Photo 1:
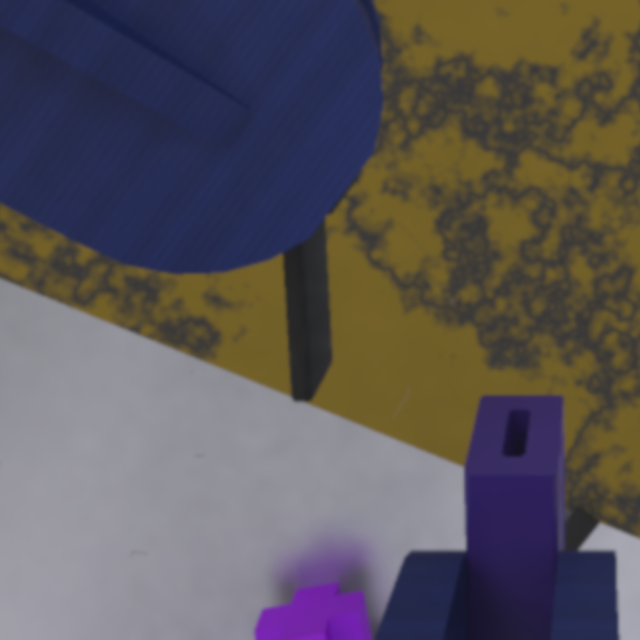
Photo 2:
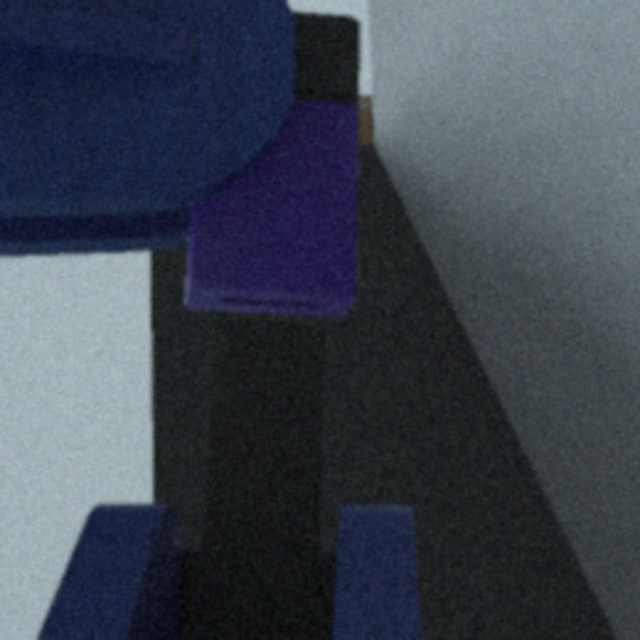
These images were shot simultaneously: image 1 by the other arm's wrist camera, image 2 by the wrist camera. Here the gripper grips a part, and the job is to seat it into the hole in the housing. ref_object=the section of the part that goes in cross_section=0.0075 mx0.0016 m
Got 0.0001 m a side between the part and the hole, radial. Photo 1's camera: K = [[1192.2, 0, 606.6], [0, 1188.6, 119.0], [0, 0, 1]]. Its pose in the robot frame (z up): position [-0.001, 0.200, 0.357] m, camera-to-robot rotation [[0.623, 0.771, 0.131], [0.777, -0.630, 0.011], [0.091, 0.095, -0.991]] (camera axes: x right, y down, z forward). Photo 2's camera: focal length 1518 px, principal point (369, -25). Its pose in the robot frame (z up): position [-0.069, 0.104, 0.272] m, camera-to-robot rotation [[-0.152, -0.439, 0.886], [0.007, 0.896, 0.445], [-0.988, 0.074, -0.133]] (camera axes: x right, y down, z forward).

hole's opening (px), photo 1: (516, 432)
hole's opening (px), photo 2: (269, 302)
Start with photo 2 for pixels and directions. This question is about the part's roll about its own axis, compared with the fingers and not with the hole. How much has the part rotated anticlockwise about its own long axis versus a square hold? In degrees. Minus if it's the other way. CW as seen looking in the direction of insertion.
-10
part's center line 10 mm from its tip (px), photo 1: (306, 256)
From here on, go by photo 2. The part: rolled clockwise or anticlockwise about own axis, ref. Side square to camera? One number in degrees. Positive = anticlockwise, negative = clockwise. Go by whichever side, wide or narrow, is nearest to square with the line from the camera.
-6
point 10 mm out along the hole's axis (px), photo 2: (264, 434)
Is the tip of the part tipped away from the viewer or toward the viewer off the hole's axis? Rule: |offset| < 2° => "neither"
neither
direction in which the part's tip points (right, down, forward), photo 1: [0.00, 0.97, 0.22]
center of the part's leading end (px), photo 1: (312, 380)
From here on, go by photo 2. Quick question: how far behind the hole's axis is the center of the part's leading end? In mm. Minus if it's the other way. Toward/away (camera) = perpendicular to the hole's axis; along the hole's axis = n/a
-15.3
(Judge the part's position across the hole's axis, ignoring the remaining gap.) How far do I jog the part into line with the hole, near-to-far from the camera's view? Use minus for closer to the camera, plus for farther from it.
+15.3 mm
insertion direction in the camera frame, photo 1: [0.00, 0.97, 0.23]
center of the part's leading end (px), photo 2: (268, 324)
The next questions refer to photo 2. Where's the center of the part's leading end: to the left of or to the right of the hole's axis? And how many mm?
0.0 mm
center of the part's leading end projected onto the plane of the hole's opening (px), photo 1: (316, 443)
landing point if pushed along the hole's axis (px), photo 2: (271, 249)
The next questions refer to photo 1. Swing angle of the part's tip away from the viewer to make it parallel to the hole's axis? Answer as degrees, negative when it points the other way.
0
